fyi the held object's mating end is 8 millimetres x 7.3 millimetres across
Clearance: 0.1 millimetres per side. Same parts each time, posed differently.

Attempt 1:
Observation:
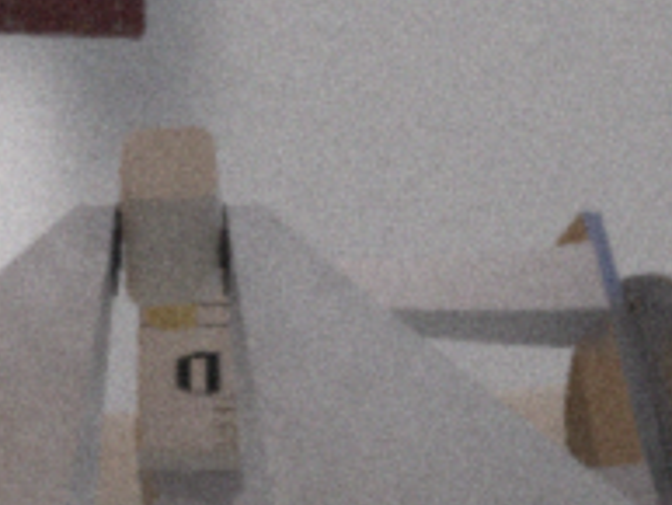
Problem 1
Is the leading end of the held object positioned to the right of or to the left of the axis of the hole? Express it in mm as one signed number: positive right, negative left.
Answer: -4.7
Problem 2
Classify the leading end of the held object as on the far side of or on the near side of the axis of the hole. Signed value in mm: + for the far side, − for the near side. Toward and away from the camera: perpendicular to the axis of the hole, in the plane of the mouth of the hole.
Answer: -0.1
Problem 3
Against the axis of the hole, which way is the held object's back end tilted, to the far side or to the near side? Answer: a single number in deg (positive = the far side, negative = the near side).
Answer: 0
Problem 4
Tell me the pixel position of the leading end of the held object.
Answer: [170, 308]

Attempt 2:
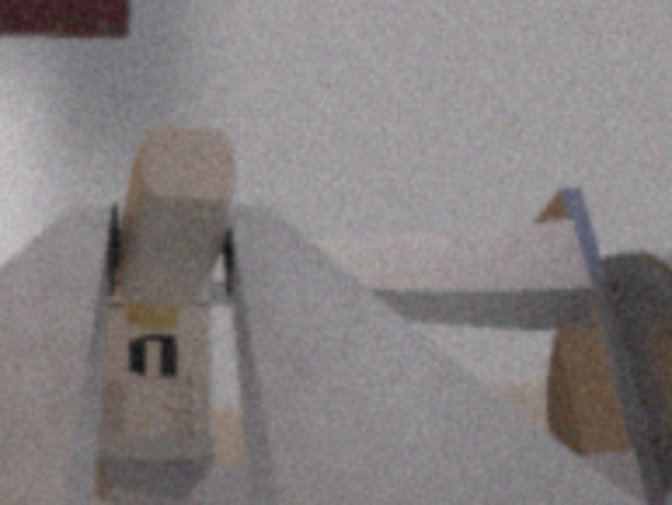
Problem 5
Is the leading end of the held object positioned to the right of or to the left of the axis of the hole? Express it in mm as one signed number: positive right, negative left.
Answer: -0.3
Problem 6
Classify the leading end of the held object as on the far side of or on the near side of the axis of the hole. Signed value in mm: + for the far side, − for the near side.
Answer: 2.7
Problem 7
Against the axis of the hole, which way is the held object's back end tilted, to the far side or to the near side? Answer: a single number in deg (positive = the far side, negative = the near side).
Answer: 0
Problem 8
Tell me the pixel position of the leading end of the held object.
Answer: [149, 308]

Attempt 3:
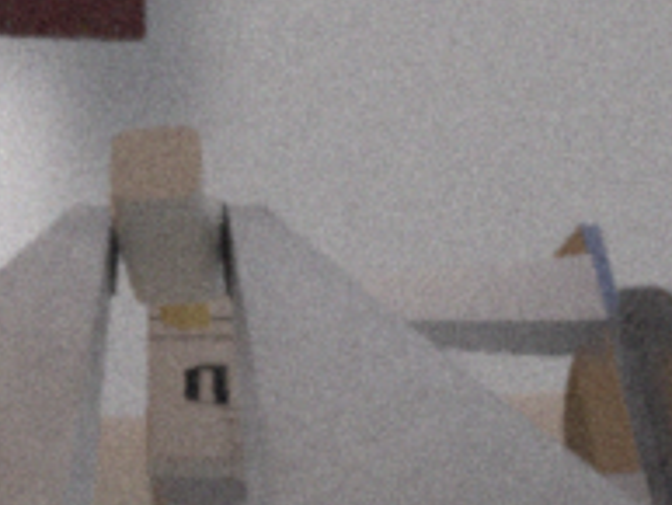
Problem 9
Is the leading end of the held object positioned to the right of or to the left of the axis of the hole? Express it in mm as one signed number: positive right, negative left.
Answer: -3.7
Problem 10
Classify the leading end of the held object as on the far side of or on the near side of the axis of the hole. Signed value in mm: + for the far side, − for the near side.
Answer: -1.0
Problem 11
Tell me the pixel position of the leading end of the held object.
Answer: [187, 308]

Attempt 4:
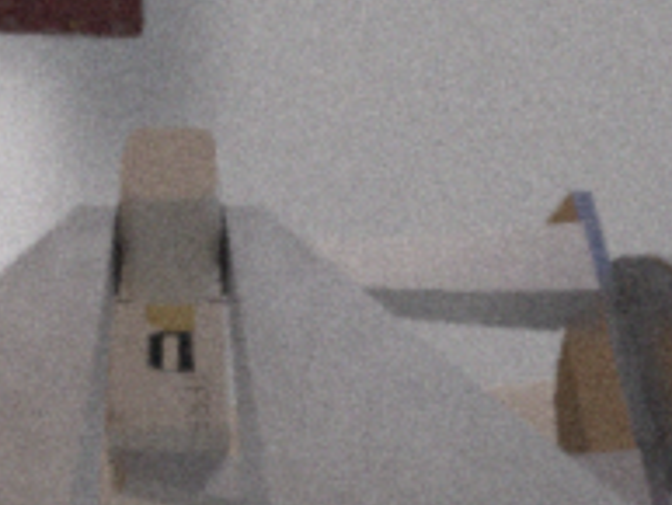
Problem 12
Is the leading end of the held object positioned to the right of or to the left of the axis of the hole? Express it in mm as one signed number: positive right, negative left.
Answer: 0.0
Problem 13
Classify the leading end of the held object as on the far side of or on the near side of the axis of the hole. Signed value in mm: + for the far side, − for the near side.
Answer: 0.0
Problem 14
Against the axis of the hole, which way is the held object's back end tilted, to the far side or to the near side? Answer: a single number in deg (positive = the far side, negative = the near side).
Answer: 0
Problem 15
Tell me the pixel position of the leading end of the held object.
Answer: [170, 308]

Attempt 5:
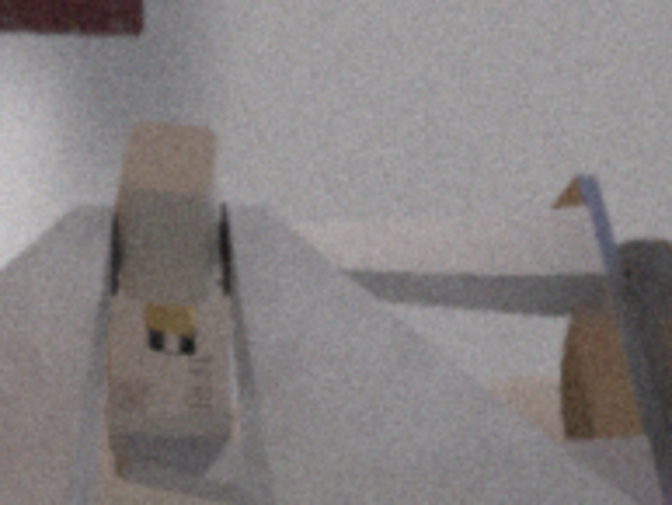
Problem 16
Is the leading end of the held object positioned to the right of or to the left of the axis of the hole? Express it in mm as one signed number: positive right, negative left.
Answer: -0.1
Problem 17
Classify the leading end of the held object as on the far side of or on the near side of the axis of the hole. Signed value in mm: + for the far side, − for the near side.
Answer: -1.8
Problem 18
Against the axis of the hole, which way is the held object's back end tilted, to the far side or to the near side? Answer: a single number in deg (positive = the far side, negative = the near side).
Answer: 2
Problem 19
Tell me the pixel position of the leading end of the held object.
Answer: [171, 312]

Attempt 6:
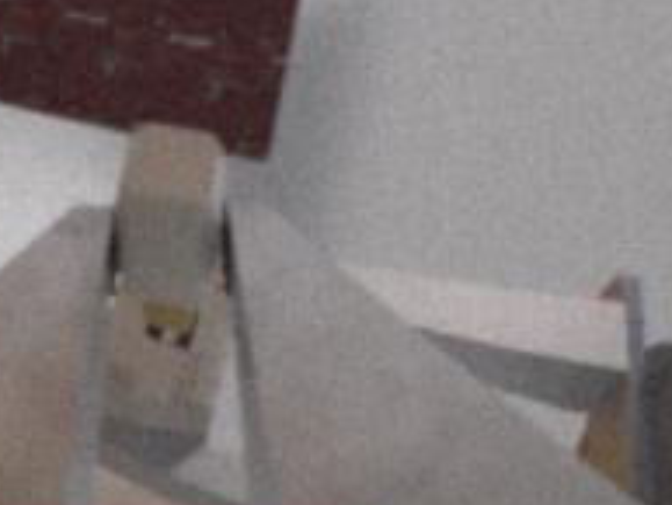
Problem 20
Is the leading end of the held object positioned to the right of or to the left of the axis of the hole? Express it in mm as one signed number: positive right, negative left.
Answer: -0.4
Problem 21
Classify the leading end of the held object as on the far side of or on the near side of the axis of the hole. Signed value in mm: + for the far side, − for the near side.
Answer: -3.3
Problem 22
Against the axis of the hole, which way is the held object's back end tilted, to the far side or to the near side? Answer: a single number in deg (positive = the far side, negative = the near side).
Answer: -6
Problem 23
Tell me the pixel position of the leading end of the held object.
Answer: [170, 308]

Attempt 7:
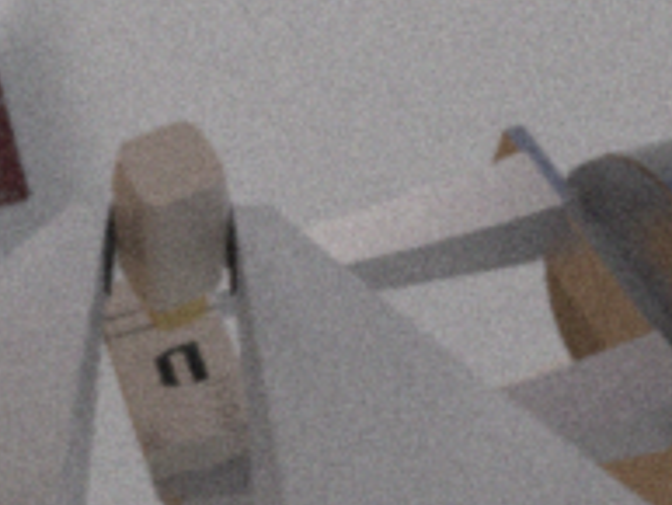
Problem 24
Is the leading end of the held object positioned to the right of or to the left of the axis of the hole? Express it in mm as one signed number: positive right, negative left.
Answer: 0.5
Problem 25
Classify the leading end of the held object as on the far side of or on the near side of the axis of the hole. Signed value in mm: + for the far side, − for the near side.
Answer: 1.6
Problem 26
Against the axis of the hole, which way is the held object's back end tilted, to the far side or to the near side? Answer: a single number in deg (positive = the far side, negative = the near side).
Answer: -7
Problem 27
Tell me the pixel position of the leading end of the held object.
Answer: [170, 308]

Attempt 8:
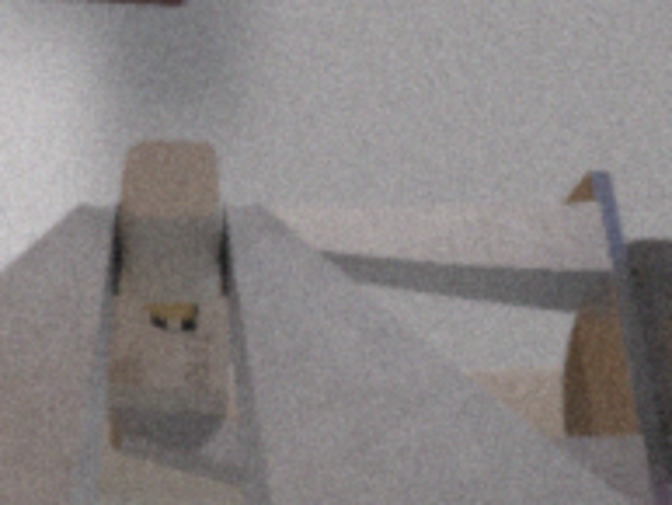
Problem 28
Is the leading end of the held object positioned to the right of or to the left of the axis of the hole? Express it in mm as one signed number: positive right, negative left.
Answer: -0.9
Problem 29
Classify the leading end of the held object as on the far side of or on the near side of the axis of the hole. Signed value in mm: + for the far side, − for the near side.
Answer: -2.6
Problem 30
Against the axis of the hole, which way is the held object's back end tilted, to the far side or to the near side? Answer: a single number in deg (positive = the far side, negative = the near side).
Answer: -5
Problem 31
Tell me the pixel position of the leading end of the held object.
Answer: [168, 296]
